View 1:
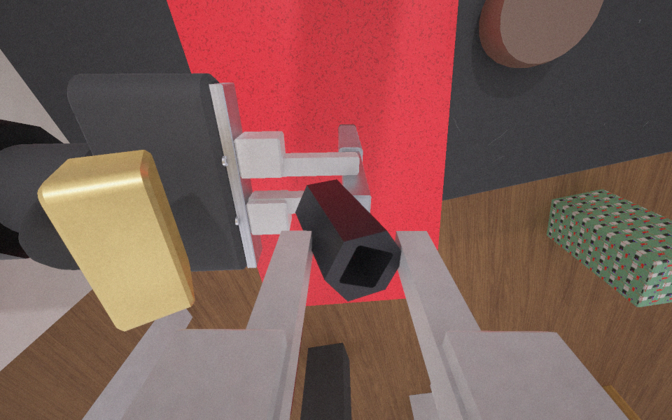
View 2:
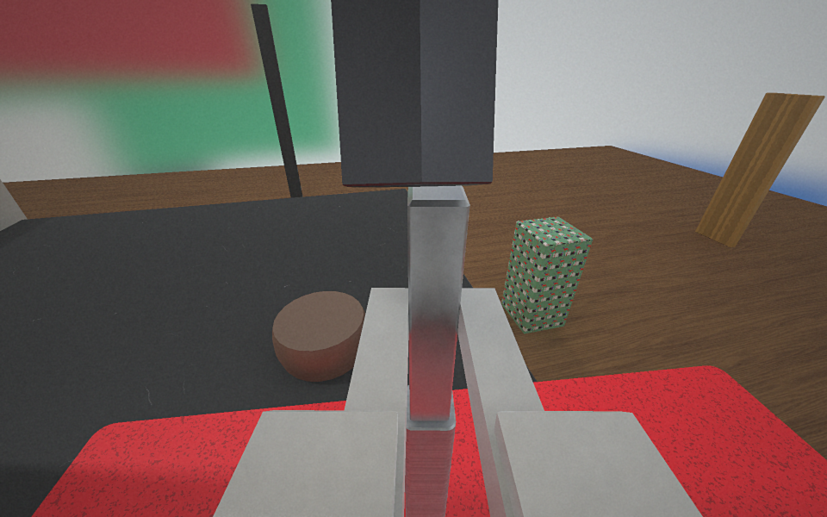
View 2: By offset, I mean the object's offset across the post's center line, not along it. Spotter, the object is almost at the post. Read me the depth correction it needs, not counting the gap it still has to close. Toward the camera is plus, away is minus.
-14.7 mm

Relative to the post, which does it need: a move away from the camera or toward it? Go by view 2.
away

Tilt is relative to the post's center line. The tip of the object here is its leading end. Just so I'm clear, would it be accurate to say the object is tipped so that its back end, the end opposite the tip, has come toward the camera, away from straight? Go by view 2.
No

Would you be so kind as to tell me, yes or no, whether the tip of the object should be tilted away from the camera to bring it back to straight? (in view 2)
Yes

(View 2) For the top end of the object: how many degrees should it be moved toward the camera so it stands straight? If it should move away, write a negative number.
+19°

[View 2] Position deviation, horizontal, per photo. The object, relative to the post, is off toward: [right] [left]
Left

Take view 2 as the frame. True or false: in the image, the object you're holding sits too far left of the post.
True

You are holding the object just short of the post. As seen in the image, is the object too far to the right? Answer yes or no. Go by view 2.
No

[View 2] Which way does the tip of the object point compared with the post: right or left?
Right
